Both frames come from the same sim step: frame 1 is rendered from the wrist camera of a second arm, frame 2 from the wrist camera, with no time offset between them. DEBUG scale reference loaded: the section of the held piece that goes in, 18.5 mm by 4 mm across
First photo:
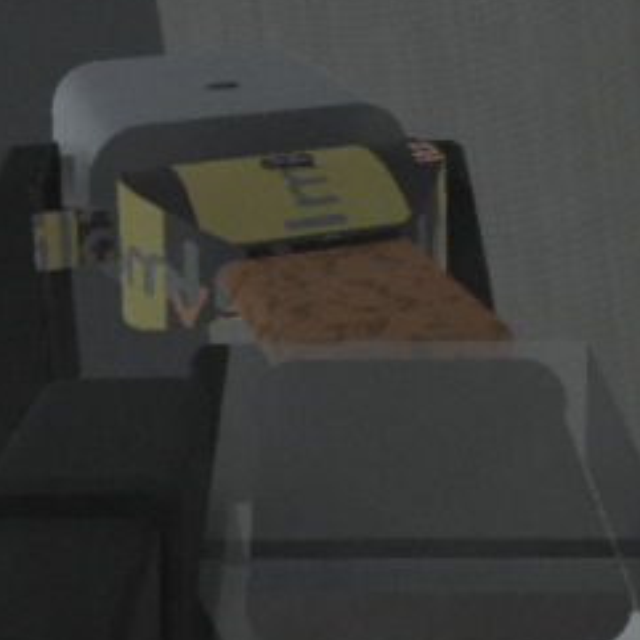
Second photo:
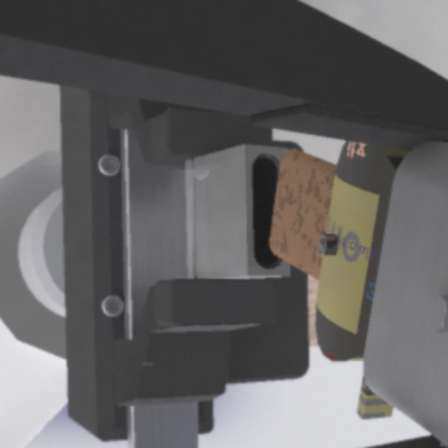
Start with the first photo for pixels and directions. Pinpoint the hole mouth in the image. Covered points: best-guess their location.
(408, 404)

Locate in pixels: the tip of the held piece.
(407, 364)

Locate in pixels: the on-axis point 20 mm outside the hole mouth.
(390, 276)

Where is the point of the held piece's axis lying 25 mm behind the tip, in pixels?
(305, 250)

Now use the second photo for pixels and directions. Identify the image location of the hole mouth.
(268, 211)

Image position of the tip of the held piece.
(284, 202)

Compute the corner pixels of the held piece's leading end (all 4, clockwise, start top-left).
(281, 150), (301, 152), (287, 251), (268, 251)

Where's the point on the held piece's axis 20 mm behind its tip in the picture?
(344, 231)

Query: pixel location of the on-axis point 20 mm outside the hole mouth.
(329, 201)

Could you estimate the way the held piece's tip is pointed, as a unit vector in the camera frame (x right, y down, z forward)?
[-0.54, -0.32, 0.77]

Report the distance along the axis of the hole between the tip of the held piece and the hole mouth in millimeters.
10.4 mm

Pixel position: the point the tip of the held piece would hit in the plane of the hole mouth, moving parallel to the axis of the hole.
(254, 207)

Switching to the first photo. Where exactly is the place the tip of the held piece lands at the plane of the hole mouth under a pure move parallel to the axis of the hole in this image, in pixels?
(418, 441)

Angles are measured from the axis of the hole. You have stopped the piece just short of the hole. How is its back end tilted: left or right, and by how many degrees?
Left, 18°

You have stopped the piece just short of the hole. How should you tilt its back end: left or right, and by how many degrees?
Right, 18°

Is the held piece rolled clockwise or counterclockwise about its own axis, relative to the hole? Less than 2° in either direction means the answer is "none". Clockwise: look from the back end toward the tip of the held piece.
none

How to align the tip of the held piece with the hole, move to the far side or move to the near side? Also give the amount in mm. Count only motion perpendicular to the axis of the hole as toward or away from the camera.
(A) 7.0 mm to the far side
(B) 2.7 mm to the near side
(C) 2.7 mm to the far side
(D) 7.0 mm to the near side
B

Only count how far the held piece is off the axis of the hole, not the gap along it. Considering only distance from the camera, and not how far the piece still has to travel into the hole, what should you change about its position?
Move it closer to the camera
